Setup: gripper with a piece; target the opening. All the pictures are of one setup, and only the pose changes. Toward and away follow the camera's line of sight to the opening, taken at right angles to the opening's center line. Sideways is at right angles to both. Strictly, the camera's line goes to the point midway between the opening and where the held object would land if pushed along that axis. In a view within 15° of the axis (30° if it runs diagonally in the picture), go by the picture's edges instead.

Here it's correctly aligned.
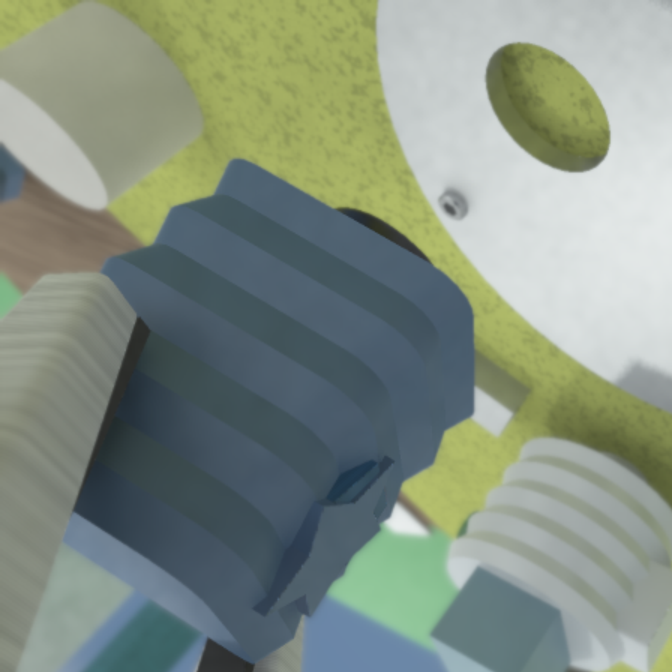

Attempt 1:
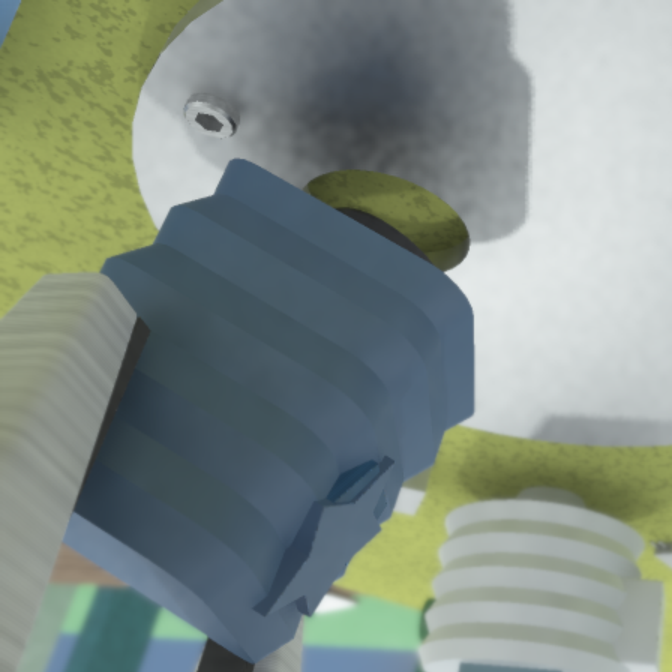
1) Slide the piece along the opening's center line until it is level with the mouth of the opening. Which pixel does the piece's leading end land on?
(399, 231)

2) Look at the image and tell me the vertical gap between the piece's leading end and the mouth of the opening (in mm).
7.0 mm

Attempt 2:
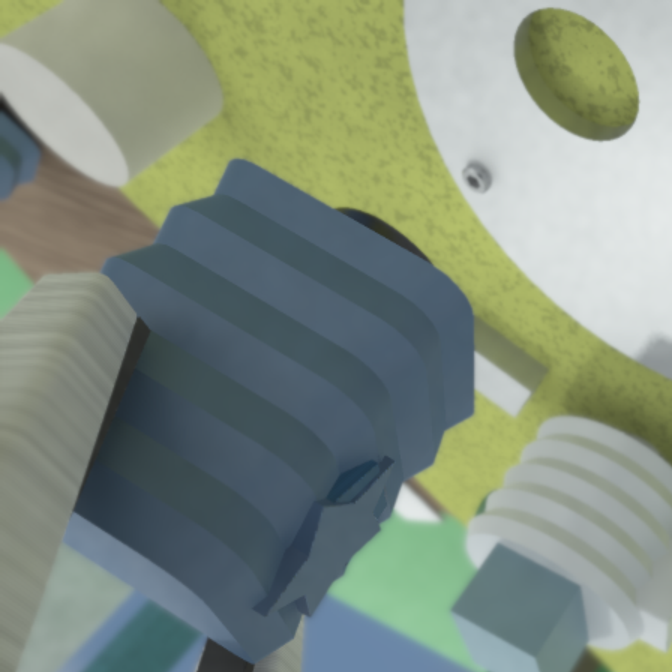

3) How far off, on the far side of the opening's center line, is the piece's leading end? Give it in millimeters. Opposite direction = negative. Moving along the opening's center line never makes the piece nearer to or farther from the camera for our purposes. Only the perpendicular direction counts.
3.6

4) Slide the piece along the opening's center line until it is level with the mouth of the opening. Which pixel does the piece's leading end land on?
(566, 90)

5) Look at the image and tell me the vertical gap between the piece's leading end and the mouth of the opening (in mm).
46.1 mm

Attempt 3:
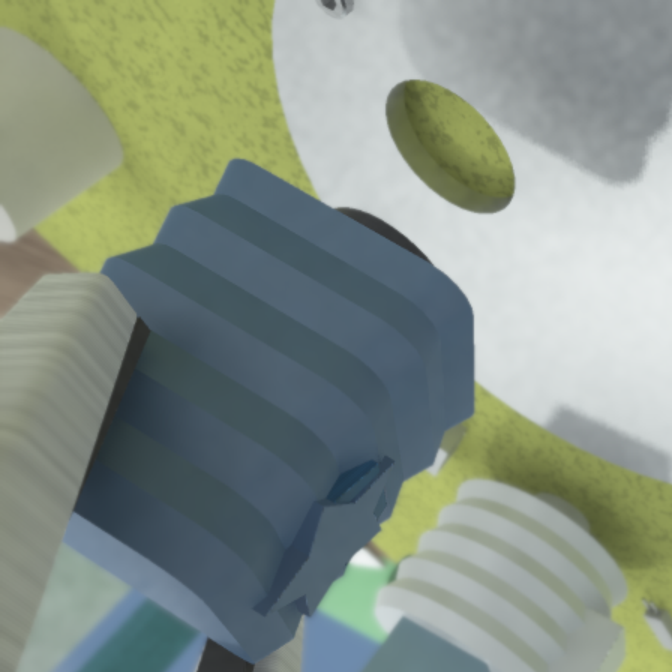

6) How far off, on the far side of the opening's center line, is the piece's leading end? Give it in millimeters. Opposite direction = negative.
-3.2

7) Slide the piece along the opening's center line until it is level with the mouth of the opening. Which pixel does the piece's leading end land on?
(488, 172)

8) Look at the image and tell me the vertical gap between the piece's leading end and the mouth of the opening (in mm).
23.6 mm

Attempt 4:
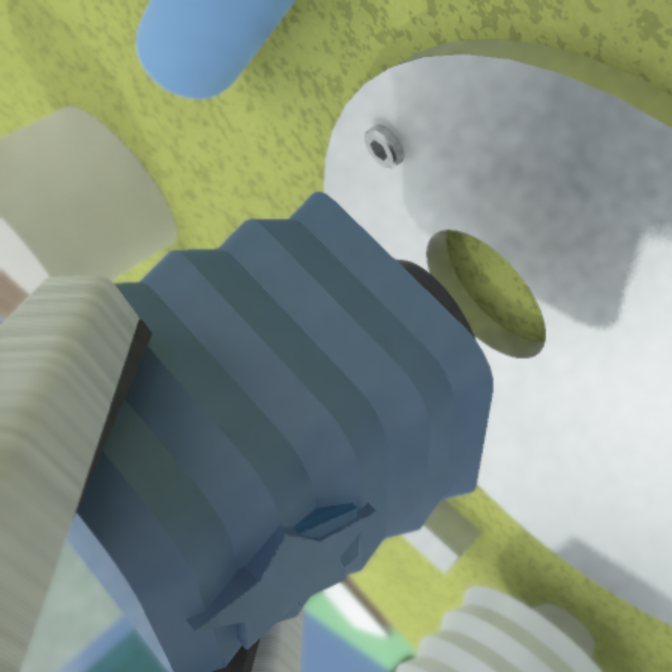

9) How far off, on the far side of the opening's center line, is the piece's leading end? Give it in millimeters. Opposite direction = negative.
-4.9

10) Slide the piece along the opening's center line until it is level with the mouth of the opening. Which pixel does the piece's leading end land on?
(492, 281)

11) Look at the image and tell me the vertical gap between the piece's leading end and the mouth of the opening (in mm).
12.6 mm

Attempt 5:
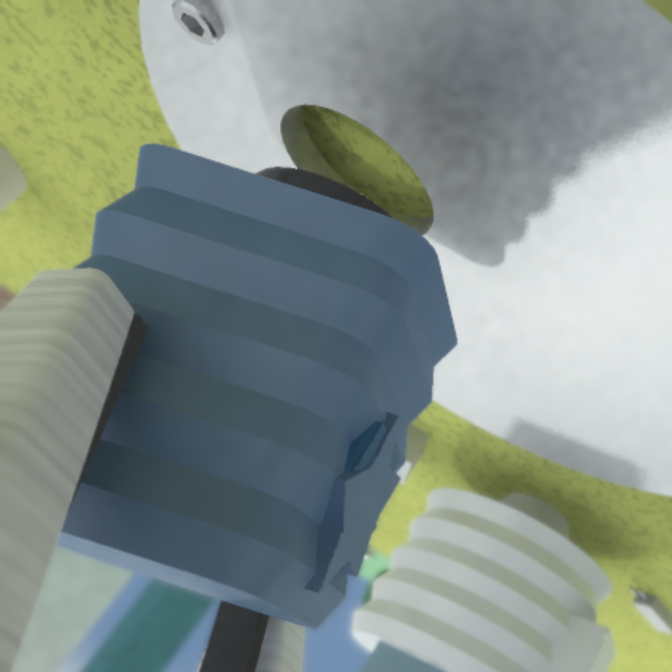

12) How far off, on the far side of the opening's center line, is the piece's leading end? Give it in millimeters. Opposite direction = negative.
-1.4

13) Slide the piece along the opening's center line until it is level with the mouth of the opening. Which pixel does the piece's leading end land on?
(369, 179)

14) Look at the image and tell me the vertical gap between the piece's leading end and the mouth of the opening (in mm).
8.2 mm

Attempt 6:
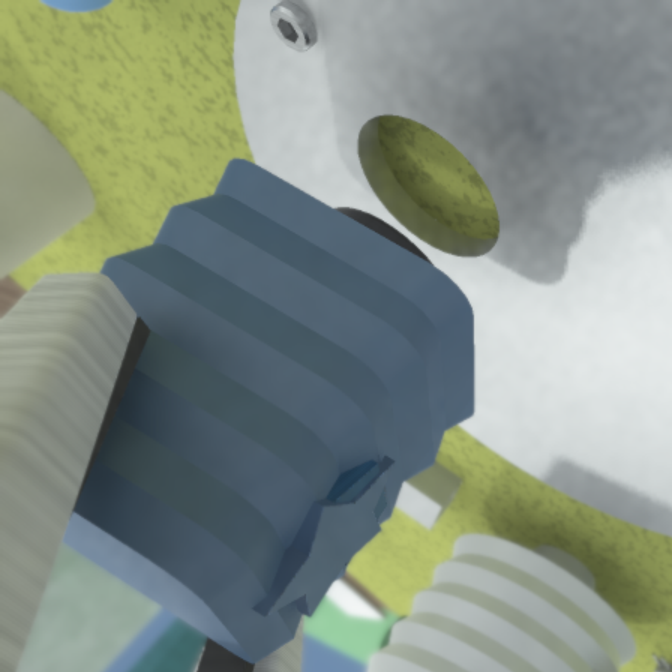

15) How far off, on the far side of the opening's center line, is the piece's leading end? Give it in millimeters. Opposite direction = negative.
3.9

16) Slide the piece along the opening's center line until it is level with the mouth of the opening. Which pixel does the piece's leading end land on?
(438, 221)

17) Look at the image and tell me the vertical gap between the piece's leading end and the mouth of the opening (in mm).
11.4 mm
